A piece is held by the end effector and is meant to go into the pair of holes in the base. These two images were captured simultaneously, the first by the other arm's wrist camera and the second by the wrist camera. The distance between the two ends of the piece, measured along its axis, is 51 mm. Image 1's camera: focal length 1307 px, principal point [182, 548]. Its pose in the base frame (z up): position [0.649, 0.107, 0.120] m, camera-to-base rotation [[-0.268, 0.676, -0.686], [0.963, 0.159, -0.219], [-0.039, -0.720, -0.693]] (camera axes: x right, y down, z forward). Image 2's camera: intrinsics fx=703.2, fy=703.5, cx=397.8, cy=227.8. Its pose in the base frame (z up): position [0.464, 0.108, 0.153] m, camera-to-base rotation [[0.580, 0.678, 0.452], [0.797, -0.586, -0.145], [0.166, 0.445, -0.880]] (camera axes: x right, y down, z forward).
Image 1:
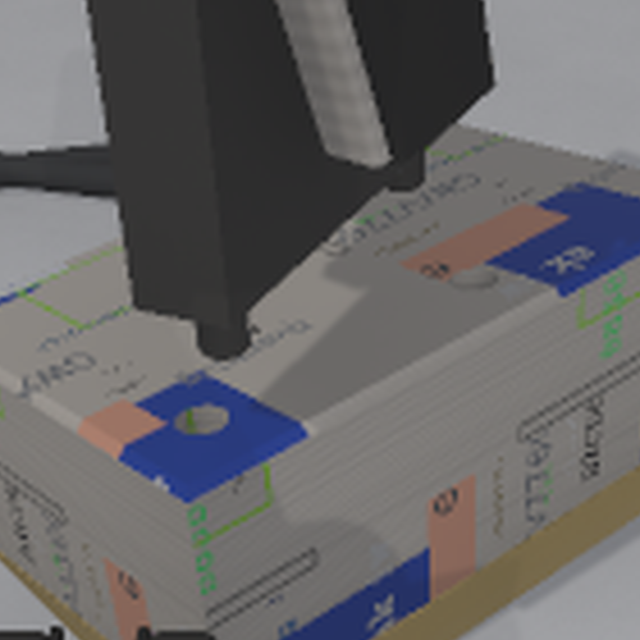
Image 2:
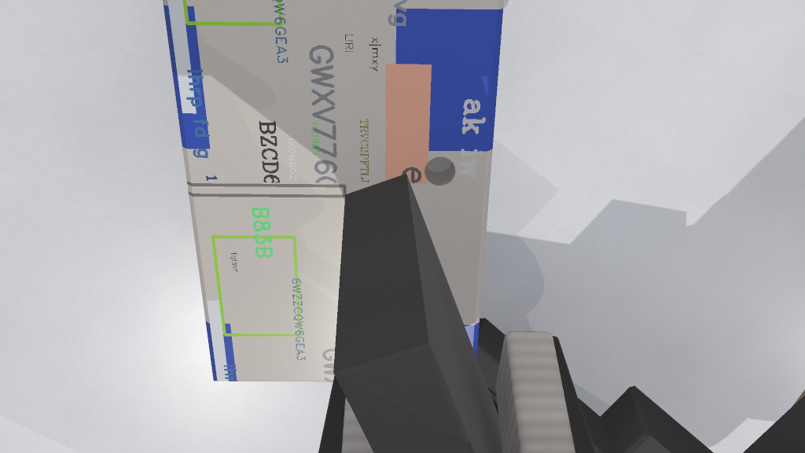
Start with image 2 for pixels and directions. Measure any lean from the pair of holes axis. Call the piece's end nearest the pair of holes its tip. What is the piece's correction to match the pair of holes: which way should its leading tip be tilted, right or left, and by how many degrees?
Right, 2 degrees
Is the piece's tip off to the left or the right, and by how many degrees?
The left, 2°
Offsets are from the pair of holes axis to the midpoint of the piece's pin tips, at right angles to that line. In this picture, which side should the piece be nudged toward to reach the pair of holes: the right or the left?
It should be nudged toward the right.
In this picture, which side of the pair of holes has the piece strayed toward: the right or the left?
It has strayed toward the left.
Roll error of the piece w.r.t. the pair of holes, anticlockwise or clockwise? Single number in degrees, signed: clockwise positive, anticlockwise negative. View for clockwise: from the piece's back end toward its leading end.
-20
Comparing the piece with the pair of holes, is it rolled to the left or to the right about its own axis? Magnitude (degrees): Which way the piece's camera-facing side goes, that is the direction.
left, 20°
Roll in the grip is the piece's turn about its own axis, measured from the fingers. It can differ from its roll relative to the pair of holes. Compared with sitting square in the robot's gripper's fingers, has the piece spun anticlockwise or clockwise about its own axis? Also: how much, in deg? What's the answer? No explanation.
anticlockwise, 20°
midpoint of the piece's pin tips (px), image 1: [321, 260]
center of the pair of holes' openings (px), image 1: [345, 345]
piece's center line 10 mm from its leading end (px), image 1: [316, 168]
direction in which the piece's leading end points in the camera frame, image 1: [0.12, 0.78, 0.61]
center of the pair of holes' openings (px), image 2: [436, 266]
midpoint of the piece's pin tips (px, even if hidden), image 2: [425, 293]
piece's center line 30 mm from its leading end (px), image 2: [441, 405]
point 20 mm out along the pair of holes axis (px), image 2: [442, 326]
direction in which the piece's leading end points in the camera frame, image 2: [-0.04, -0.45, 0.89]
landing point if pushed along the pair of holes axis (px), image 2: [423, 268]
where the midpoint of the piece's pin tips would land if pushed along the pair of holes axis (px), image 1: [328, 340]
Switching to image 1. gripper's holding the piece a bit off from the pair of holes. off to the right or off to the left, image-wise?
to the left
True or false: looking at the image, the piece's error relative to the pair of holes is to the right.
False
